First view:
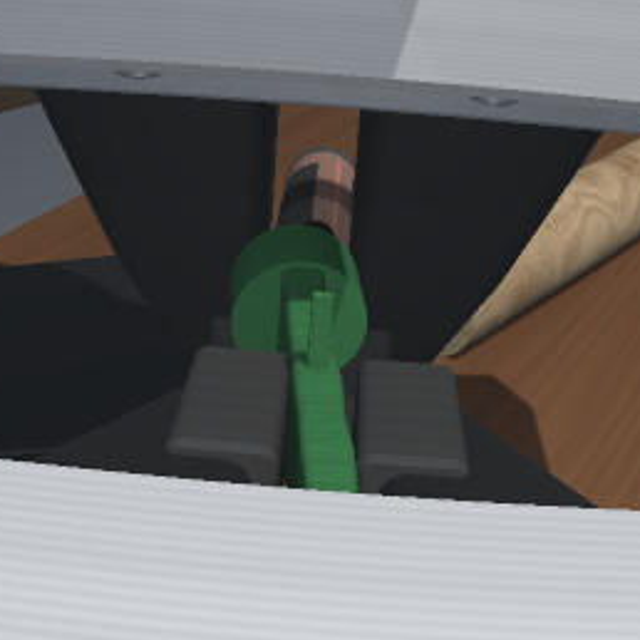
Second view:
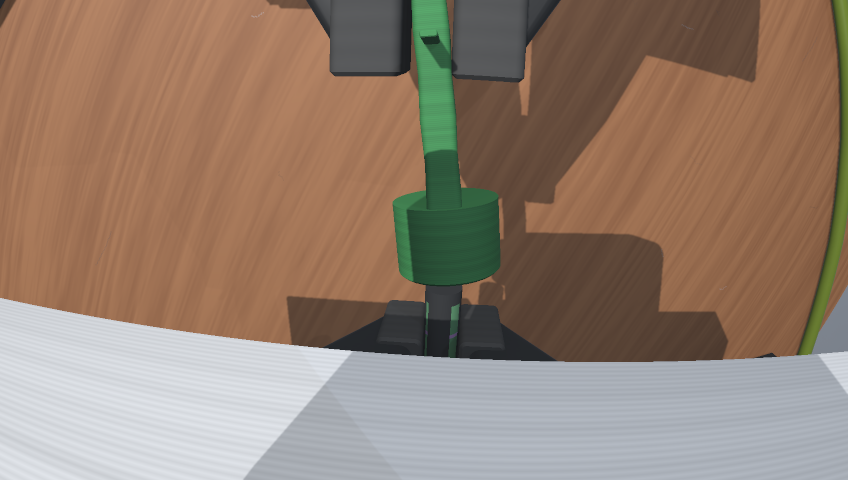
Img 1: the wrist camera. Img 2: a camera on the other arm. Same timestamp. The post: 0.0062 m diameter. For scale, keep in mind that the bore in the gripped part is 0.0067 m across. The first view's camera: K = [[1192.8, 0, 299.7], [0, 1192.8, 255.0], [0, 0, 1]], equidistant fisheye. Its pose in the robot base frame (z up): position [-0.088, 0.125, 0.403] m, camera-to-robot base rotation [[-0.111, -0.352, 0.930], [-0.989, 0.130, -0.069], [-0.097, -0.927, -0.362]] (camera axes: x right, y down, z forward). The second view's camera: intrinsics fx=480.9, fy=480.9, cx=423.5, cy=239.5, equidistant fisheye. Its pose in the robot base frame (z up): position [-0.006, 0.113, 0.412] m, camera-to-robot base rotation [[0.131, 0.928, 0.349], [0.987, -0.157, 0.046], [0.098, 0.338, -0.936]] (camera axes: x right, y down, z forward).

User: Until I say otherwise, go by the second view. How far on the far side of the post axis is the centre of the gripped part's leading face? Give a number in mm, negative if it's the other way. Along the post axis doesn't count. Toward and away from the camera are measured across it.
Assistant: -19.4
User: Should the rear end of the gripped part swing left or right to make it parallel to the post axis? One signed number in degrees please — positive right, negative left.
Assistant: 7
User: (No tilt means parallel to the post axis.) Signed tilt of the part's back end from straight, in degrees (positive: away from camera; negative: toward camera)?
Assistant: +5°
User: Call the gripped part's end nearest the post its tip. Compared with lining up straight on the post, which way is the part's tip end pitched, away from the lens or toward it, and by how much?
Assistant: Toward the lens, 5°
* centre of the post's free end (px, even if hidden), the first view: (295, 404)
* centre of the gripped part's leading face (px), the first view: (294, 282)
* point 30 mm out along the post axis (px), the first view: (276, 552)
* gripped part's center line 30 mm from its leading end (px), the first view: (315, 458)
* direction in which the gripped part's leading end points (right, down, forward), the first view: [-0.06, -0.41, 0.91]
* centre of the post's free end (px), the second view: (444, 286)
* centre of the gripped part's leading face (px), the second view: (449, 267)
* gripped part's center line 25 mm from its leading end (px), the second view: (434, 53)
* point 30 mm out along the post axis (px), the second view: (453, 104)
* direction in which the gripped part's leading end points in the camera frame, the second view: [0.08, 0.95, 0.29]
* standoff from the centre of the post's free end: 12.7 mm
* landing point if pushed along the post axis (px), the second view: (444, 353)
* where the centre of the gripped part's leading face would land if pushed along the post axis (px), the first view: (301, 240)
